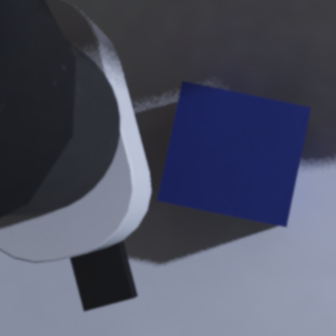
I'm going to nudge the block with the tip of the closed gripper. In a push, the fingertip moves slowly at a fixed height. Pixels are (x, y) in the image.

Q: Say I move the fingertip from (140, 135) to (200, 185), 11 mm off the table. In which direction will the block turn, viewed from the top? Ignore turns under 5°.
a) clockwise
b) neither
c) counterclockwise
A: c
